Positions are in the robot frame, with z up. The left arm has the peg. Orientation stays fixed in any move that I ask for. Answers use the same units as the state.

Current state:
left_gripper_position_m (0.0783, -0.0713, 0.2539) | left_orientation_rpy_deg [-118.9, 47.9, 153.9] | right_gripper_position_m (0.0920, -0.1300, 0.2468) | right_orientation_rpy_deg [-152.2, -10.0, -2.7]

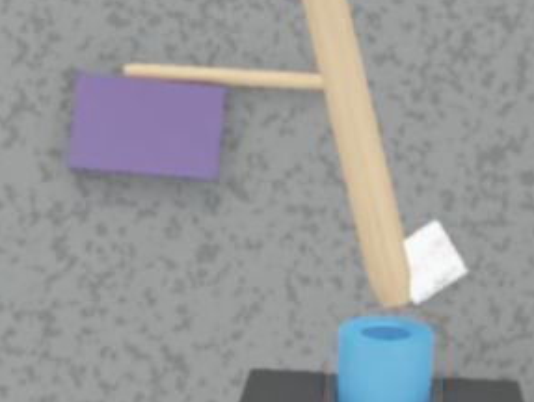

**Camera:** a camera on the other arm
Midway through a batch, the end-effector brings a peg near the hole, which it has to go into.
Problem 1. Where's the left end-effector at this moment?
(0.0783, -0.0713, 0.2539)
